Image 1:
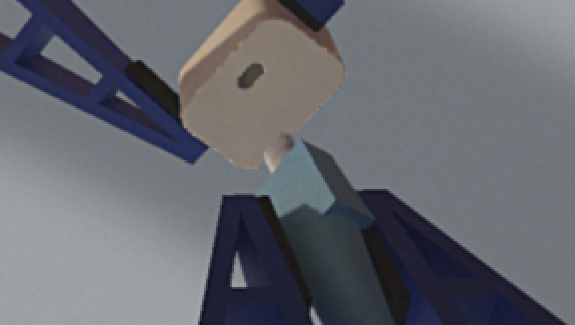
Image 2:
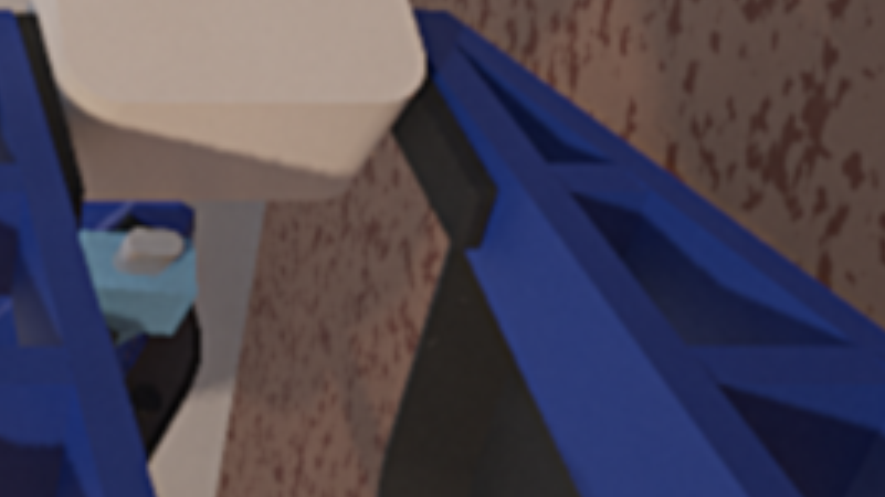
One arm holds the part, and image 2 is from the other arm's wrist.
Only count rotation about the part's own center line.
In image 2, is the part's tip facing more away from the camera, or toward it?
Toward
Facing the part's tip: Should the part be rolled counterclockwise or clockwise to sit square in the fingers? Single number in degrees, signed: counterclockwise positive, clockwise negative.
-31
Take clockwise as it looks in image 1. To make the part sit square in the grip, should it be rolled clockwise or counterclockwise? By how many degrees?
31° counterclockwise
